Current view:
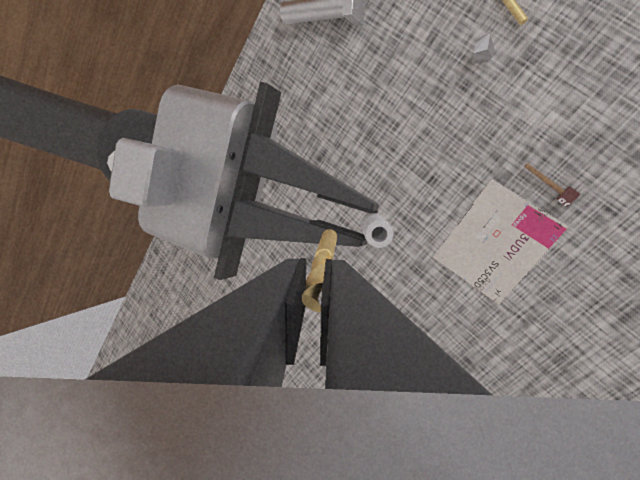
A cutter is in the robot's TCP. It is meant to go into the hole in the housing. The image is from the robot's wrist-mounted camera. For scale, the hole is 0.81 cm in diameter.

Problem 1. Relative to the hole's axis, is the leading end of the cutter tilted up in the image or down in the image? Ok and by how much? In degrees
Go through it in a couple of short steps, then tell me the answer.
Leading end at (329, 236)
50 mm back along its center line: (320, 270)
If it were straight, that would be at (326, 258)
The difference has a component of 12.1 px down in the image
At about 2.79 px/mm, that's 12.1 / 2.79 = 4.3 mm
Its rear end leans asin(4.3 / 50) = 5° that way, so its leading end points up in the image
=> 5 deg up

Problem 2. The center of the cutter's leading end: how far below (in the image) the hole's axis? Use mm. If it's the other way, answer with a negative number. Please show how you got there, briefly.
Leading end at (329, 236), hole at (379, 234)
Gap along the axis ≈ 11.1 mm
Pushed straight in, it lands at (330, 233)
Its miss has a component of 0.9 px up in the image
Scale that way ≈ 1.96 px/mm
Offset = 0.9 / 1.96 = 0.5 mm
=> -0.5

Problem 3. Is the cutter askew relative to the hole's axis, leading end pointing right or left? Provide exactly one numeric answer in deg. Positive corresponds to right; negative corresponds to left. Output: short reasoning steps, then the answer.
Leading end at (329, 236)
50 mm back along its center line: (320, 270)
If it were straight, that would be at (326, 258)
The difference has a component of 5.8 px left
At about 2.85 px/mm, that's 5.8 / 2.85 = 2.0 mm
Its rear end leans asin(2.0 / 50) = 2° that way, so its leading end points right
=> +2
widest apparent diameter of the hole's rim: 16 px
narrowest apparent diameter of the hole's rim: 16 px
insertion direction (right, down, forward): [0.05, -0.16, 0.99]
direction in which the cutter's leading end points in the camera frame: [0.09, -0.25, 0.97]
